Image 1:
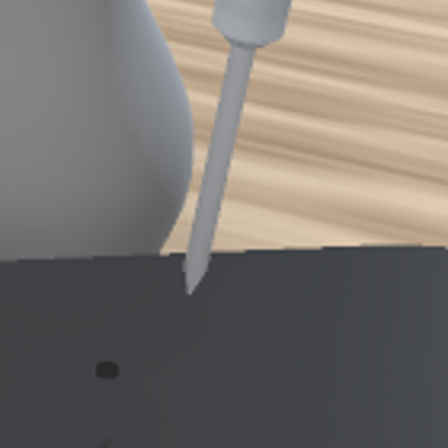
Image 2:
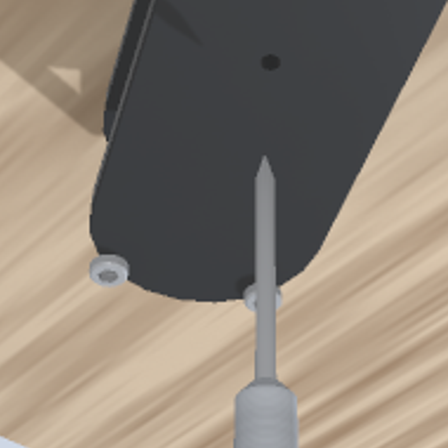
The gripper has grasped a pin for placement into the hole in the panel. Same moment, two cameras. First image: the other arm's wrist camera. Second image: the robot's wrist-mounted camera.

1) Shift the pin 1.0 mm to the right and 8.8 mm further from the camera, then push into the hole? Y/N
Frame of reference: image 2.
No. That move goes the wrong way. Swing the pin's rear end 8° nearer to the camera, pivoting on its tip. Shift the pin 1.0 mm to the right and 8.8 mm nearer to the camera. Then push it straight in.
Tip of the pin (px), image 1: (189, 293)
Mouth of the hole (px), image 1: (107, 370)
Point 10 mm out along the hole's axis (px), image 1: (108, 300)
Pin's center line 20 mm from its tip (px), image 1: (223, 138)
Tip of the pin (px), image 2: (264, 156)
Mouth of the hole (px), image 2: (270, 62)
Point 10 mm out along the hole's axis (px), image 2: (271, 114)
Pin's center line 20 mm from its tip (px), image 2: (265, 292)
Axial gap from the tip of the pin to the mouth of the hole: 8.9 mm
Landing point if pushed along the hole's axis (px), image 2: (264, 110)
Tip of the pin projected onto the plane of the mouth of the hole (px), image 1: (186, 355)
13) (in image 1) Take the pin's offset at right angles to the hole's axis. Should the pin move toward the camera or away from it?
toward
